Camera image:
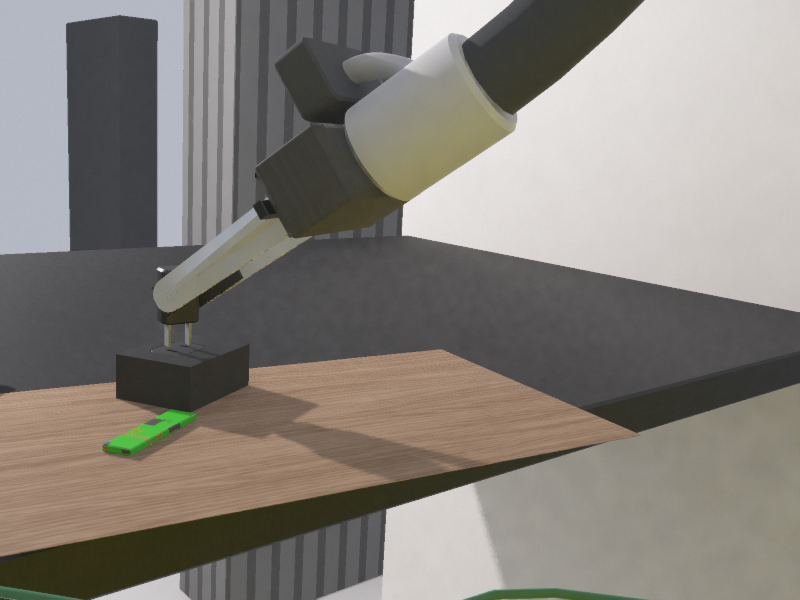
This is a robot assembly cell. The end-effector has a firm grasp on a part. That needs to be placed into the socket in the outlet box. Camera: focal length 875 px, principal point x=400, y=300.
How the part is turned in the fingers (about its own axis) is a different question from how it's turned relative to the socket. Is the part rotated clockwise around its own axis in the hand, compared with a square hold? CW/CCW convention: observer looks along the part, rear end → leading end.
Yes

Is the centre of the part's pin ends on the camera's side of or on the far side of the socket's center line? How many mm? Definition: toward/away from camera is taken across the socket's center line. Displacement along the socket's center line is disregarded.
Can't tell exactly from this view: somewhere between 4 mm to the camera's side and 7 mm to the far side. I'd look again from closer, or from another side.

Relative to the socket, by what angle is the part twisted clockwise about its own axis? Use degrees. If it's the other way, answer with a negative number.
32

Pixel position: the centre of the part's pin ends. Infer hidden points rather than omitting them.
x=177, y=345

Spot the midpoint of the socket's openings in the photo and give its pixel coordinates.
x=177, y=348

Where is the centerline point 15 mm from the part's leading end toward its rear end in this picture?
x=178, y=321

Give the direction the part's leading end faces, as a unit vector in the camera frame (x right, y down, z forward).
[-0.06, 0.98, 0.20]

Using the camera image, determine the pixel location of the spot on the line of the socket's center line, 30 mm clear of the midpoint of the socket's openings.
x=178, y=299

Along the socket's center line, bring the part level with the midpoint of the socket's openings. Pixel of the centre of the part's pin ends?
x=177, y=348

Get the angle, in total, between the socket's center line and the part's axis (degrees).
1
